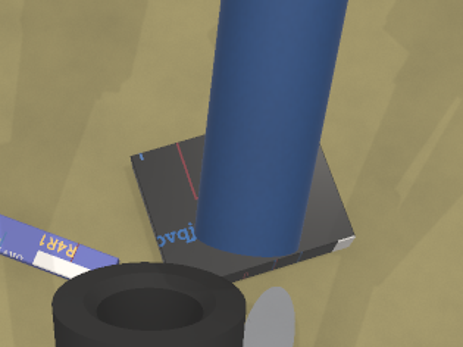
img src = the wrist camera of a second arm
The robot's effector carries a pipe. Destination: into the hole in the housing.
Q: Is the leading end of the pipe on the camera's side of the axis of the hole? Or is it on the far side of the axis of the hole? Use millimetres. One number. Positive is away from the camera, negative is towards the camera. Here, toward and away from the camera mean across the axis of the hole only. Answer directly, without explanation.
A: 2
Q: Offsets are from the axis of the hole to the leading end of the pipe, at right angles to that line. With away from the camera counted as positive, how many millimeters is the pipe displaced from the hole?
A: 2 mm
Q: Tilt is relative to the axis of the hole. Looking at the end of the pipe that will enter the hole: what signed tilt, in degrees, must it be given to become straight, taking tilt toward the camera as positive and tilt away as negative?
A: -3°
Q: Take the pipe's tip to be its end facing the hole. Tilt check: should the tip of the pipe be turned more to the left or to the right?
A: right
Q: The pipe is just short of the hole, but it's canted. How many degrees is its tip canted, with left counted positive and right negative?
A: +4°
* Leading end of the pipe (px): [246, 238]
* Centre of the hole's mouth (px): [150, 299]
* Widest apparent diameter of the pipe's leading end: 105 px
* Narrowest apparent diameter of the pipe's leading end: 31 px
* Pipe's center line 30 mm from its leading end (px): [280, 21]
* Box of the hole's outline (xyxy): [95, 277, 203, 324]
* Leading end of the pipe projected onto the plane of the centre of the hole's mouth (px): [241, 297]
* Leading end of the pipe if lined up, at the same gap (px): [150, 239]
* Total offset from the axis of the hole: 15 mm
